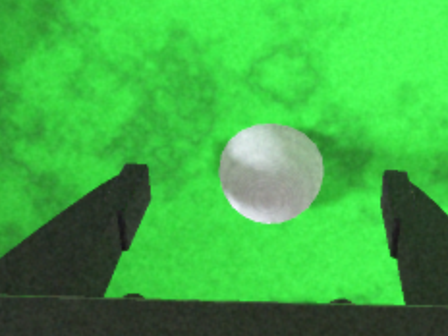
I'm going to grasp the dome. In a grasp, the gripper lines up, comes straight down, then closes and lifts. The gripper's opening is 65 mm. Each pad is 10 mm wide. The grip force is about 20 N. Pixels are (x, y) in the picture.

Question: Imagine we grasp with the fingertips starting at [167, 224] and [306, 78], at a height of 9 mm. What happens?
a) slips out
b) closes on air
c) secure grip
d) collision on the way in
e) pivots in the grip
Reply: a
